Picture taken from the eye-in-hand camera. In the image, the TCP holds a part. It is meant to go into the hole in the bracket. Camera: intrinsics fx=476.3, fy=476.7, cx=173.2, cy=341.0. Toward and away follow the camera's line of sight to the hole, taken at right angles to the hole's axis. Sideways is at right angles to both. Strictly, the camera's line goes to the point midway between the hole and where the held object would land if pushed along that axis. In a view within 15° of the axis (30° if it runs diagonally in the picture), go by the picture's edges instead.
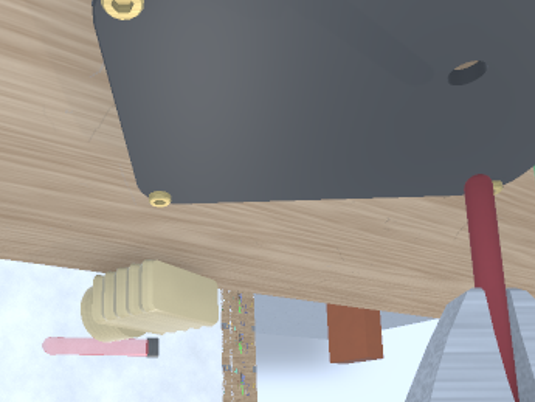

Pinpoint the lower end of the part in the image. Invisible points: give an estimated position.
[476, 175]
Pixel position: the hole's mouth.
[466, 73]
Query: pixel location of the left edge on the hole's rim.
[447, 80]
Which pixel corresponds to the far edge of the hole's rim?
[468, 83]
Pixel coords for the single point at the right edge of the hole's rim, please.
[487, 66]
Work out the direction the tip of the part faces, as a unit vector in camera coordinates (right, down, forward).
[-0.01, -0.99, 0.16]
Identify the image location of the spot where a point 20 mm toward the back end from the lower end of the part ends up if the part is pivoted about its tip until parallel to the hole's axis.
[488, 273]
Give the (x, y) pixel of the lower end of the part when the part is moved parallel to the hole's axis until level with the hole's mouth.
[469, 113]
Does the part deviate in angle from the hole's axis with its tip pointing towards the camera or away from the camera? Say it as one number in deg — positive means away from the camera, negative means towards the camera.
0
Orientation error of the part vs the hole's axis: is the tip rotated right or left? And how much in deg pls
0 degrees
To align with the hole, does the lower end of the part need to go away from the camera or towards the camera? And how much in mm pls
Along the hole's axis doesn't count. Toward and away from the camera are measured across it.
13.6 mm towards
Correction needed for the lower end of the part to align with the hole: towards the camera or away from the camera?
Towards
